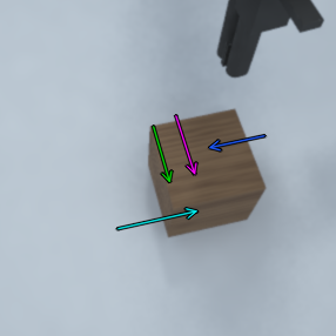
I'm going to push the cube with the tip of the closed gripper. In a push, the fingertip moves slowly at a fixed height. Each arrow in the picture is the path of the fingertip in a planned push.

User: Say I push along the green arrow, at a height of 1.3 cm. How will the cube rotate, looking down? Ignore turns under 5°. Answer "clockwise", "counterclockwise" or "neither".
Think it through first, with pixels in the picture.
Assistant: The push goes from (153, 126) to (169, 181).
In the picture, it goes mostly down.
The center of mass is at (200, 174). Projected to the push's height, it's at (198, 183).
The push's line passes left of the center of mass.
Pushing down, left of the center of mass, turns it counterclockwise.
Answer: counterclockwise
